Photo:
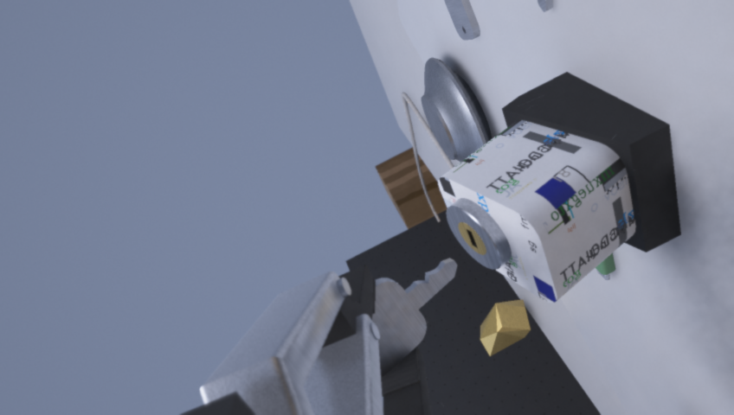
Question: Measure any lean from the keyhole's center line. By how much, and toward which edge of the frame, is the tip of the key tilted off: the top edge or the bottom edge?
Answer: 3° toward the top edge
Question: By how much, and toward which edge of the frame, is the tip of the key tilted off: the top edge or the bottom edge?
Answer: 3° toward the top edge
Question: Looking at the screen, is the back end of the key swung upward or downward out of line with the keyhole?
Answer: downward
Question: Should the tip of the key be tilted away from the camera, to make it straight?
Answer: Yes
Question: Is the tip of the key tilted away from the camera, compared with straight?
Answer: No
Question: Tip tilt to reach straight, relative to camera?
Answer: 3° away from the camera.
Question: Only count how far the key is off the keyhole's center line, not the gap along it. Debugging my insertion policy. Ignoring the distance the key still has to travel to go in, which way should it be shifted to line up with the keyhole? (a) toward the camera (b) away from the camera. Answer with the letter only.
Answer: b
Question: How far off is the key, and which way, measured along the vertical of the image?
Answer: 2 mm toward the bottom
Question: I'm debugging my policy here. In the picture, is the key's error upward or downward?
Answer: Downward
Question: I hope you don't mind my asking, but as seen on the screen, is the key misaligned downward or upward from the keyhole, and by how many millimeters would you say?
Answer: Downward, 2 mm
